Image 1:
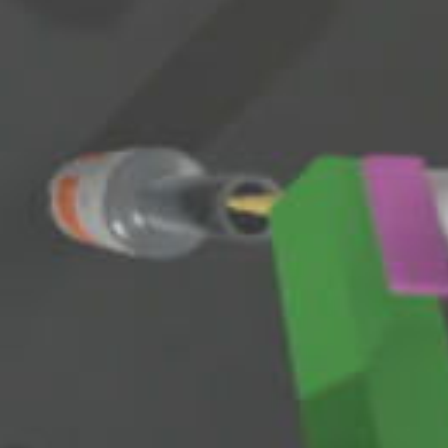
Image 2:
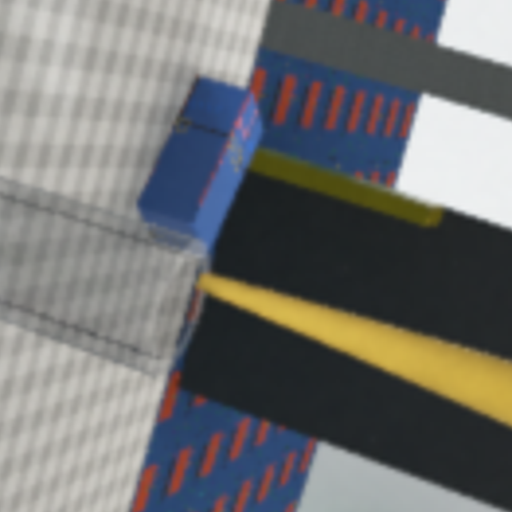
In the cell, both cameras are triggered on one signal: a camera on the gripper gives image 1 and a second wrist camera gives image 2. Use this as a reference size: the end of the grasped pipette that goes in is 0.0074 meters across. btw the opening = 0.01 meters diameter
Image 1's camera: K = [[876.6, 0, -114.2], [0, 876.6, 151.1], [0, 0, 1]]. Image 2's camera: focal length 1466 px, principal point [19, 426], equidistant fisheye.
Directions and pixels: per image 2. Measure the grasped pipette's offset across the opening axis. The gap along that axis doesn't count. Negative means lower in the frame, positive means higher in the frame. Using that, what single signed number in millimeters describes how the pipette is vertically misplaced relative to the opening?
+3.1 mm

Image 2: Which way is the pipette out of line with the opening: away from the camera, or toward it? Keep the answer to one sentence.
It is out of line toward the camera.
